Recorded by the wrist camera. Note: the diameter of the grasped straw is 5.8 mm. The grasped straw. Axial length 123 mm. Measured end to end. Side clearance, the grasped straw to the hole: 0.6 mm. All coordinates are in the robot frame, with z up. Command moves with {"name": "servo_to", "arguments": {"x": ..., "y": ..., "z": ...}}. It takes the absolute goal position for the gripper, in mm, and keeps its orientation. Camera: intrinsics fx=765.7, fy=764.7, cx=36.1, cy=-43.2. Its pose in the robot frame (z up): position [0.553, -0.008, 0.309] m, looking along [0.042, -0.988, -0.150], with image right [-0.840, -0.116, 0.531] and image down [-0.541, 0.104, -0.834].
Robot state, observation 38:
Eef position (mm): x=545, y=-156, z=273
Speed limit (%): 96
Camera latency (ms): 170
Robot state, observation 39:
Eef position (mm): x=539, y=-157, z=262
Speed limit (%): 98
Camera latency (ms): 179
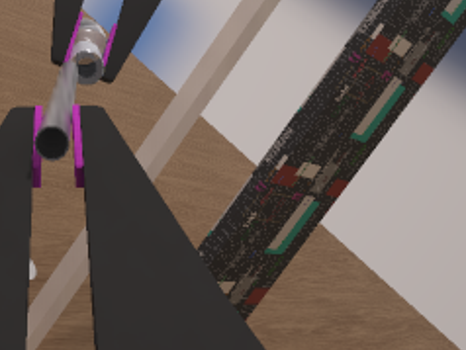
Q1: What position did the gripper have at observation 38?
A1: x=545, y=-156, z=273
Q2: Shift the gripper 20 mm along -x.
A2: {"name": "servo_to", "arguments": {"x": 519, "y": -157, "z": 262}}
